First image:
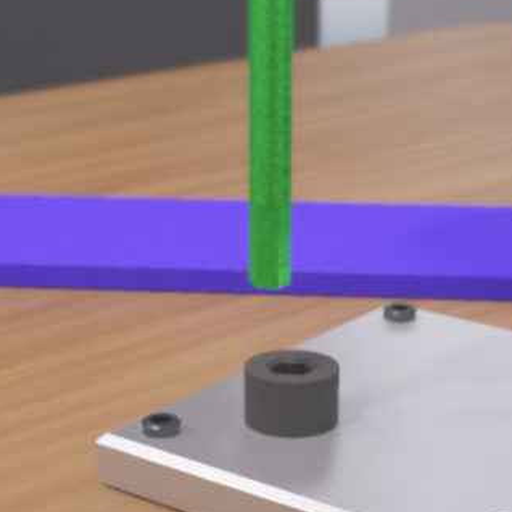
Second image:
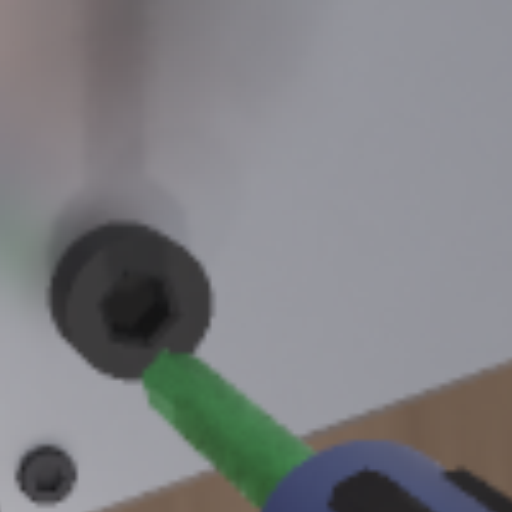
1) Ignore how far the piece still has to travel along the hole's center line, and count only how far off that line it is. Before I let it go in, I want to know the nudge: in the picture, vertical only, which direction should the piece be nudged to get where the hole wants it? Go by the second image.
Up
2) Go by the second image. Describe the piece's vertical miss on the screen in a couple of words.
Too far down
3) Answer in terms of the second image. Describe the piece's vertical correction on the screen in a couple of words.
Move it up
